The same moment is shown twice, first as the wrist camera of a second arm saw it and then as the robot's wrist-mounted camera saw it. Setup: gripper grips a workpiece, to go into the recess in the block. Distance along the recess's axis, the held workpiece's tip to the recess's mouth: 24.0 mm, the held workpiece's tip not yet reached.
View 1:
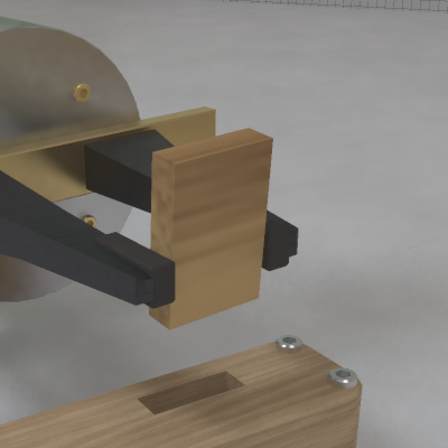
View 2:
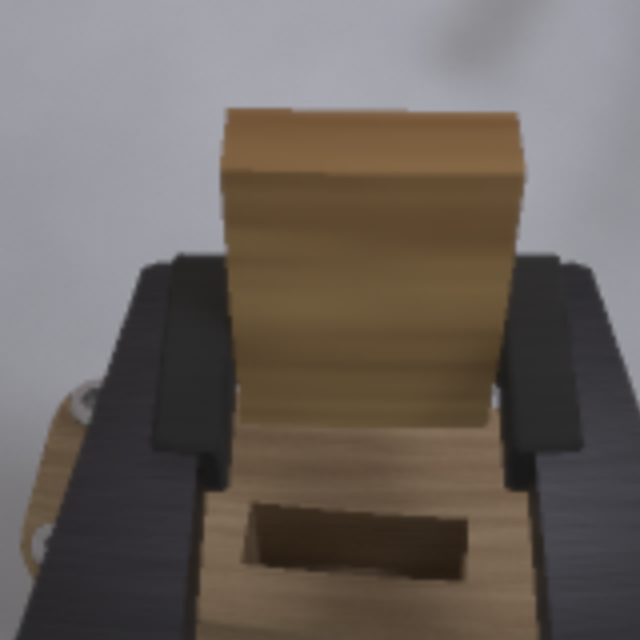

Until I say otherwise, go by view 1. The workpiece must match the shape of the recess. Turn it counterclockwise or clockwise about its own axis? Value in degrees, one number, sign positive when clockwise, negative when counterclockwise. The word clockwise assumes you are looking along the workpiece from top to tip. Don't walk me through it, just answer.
5
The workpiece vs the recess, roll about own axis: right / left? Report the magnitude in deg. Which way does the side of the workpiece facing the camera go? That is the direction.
right, 5°
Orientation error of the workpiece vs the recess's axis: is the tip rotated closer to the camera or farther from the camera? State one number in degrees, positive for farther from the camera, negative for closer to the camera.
5
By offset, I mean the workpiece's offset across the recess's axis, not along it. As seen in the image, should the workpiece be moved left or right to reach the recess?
Left
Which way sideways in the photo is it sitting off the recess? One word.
right
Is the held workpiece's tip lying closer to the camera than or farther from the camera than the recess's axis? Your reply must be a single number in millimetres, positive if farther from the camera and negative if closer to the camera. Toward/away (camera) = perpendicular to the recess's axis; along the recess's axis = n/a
-5.1
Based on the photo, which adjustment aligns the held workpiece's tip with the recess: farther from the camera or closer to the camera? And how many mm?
farther, 5.1 mm
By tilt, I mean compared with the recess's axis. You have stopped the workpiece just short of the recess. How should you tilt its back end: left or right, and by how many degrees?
Left, 2°
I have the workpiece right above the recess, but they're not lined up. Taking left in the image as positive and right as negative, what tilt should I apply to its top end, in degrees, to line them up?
2°
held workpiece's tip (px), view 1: [204, 306]
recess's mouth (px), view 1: [191, 391]
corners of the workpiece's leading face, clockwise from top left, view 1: [149, 314], [236, 284], [258, 298], [169, 330]
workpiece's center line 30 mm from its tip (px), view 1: [212, 172]
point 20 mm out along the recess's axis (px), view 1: [191, 312]
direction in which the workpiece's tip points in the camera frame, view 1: [0.02, 0.85, 0.52]
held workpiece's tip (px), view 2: [364, 397]
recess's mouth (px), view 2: [355, 543]
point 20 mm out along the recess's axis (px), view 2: [354, 465]
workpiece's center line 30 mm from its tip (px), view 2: [371, 189]
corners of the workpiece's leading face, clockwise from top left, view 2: [245, 365], [483, 368], [488, 426], [240, 424]
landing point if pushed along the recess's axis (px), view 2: [364, 498]
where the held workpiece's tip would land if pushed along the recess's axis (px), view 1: [203, 403]
